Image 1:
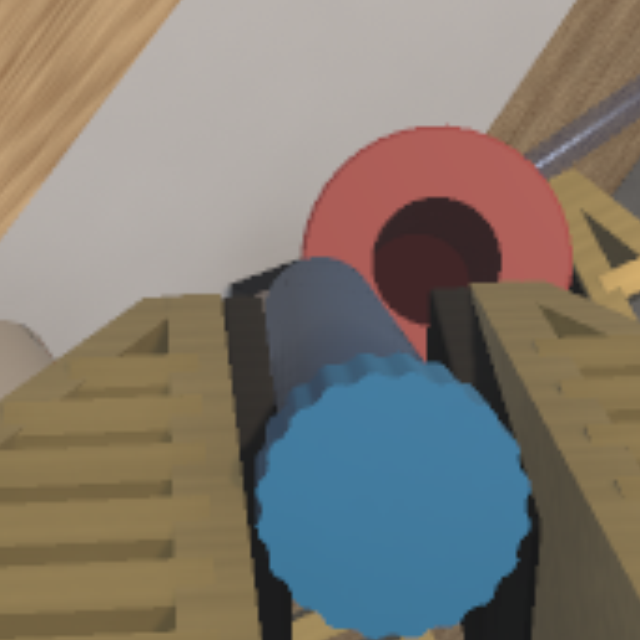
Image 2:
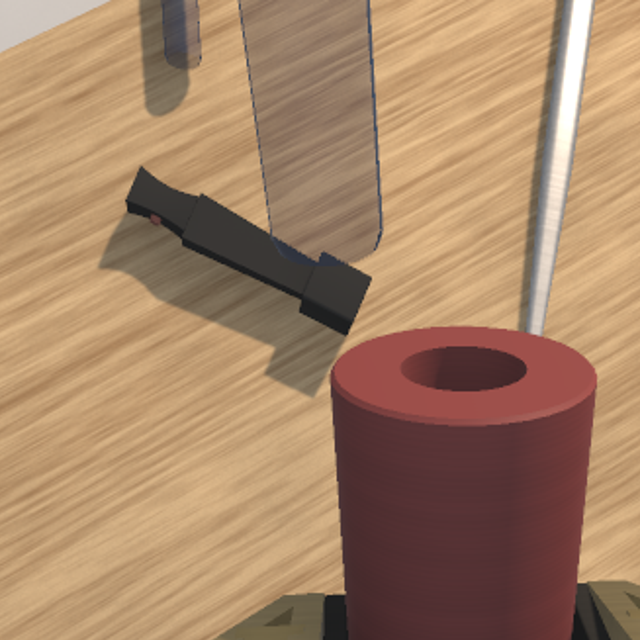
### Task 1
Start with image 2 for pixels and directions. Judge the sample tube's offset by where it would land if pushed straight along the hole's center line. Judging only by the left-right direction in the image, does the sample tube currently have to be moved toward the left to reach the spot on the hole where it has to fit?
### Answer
No
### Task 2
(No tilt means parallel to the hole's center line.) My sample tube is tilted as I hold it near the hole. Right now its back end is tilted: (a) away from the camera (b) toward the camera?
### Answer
b
